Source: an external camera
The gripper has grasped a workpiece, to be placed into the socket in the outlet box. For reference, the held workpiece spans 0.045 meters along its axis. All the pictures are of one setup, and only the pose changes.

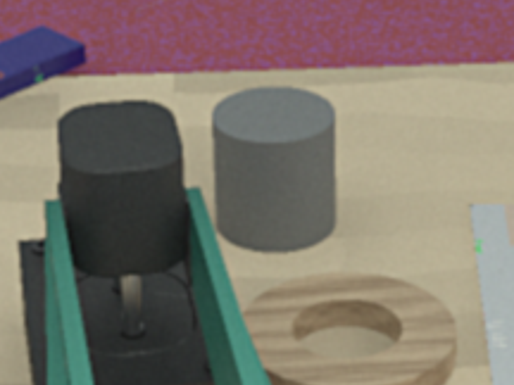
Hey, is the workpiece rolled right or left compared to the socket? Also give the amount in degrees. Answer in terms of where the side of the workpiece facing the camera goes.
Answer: 0 degrees
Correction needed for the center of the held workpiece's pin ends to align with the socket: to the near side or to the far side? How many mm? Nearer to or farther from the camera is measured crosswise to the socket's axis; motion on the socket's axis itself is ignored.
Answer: 0.1 mm to the near side
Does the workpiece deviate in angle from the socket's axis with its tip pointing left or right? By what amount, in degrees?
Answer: 0 degrees
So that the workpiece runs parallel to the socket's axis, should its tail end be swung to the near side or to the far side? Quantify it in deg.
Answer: 0 degrees
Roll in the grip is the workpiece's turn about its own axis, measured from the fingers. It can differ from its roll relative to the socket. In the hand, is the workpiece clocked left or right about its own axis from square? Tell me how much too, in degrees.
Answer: 0 degrees

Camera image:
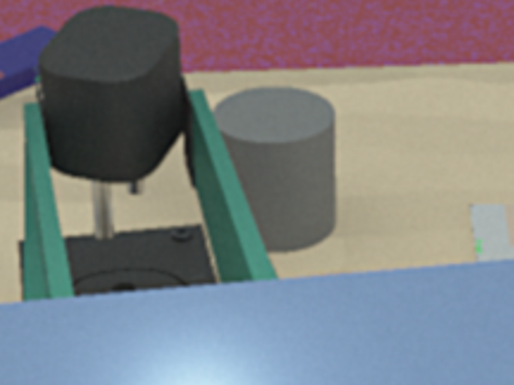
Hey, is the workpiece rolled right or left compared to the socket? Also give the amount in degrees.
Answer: 28 degrees left
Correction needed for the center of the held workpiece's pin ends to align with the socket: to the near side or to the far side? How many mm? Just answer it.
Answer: 13.8 mm to the near side
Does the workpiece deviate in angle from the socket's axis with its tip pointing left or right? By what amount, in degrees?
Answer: 1 degree right
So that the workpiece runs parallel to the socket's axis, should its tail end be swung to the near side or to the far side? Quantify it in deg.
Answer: 3 degrees to the far side
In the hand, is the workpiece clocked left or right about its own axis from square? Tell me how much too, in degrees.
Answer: 28 degrees left

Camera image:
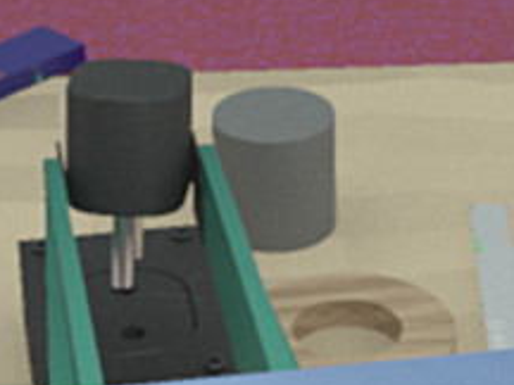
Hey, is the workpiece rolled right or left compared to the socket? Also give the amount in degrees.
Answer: 13 degrees left
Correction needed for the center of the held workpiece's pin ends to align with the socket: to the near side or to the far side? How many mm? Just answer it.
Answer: 2.2 mm to the far side
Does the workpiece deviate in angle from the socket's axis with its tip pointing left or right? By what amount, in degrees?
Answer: 3 degrees left
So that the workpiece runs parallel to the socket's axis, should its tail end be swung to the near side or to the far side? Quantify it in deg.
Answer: 11 degrees to the near side
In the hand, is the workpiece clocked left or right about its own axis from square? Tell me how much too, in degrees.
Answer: 13 degrees left

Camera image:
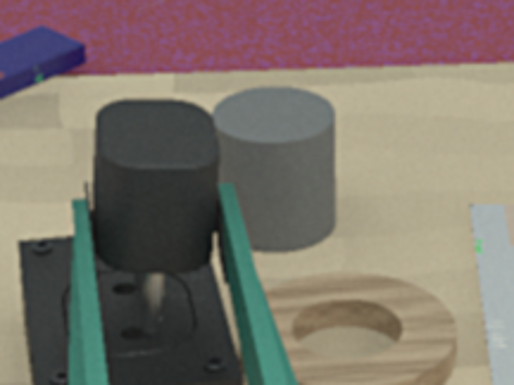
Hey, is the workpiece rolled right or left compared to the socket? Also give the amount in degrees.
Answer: 2 degrees left
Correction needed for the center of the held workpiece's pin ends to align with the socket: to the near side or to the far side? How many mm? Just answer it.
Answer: 0.2 mm to the near side
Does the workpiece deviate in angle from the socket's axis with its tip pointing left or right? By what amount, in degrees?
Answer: 5 degrees left
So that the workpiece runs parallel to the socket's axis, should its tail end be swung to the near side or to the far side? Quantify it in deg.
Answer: 0 degrees
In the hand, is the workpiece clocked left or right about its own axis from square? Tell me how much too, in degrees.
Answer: 0 degrees

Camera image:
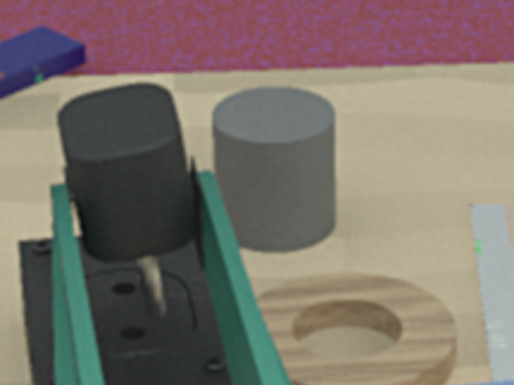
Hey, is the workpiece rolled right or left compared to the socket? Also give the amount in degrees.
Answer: 0 degrees
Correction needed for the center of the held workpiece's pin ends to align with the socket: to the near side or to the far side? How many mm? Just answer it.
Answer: 3.4 mm to the near side
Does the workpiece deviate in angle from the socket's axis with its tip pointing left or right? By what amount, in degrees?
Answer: 7 degrees right
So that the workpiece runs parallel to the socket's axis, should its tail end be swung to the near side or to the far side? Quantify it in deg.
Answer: 0 degrees
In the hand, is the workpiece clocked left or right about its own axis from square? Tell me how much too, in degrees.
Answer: 0 degrees

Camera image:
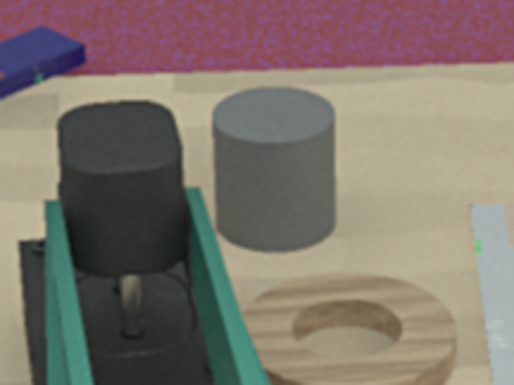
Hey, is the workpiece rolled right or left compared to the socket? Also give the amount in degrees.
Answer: 0 degrees
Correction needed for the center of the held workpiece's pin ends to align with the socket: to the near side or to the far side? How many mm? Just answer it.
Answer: 0.3 mm to the near side
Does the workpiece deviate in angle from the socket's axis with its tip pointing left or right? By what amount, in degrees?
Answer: 0 degrees
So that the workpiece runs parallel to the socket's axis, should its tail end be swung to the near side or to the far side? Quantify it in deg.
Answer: 0 degrees
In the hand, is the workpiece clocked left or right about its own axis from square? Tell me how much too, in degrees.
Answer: 0 degrees

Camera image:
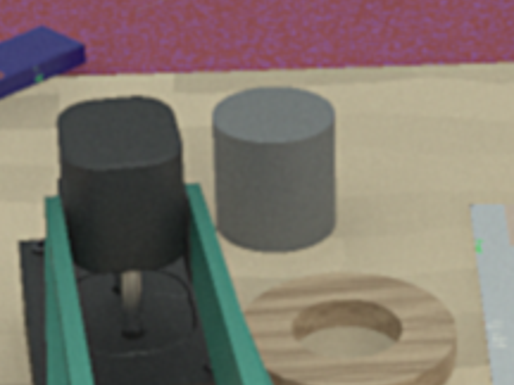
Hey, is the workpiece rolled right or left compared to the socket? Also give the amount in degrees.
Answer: 0 degrees
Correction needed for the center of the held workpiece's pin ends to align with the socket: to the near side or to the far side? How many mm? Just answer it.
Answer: 0.0 mm
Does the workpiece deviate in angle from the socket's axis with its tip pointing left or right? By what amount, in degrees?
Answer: 0 degrees
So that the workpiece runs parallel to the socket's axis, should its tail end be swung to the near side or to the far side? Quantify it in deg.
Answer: 0 degrees
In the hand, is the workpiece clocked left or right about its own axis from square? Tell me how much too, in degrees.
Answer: 0 degrees
